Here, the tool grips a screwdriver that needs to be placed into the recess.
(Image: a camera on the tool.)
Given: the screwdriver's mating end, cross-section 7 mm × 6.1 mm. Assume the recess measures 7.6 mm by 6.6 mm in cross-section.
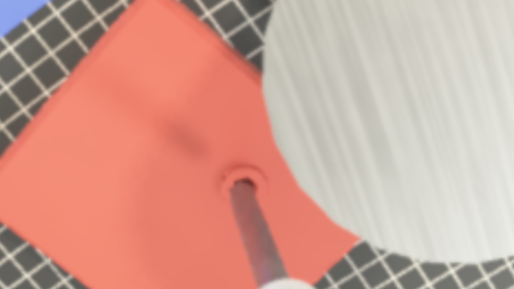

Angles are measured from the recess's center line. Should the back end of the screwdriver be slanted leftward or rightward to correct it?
It should be slanted leftward.
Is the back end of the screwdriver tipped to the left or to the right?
right
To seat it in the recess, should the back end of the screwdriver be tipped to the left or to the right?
left
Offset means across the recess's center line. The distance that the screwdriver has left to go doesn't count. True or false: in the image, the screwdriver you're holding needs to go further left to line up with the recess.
False
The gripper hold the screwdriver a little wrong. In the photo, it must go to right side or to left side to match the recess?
Right side
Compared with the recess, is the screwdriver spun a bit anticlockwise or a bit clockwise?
anticlockwise
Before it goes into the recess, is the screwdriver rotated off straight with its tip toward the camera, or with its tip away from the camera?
It's rotated with its tip away from the camera.
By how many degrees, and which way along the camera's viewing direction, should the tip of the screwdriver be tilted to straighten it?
3° toward the camera
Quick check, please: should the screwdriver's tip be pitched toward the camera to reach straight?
Yes
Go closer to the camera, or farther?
Farther.
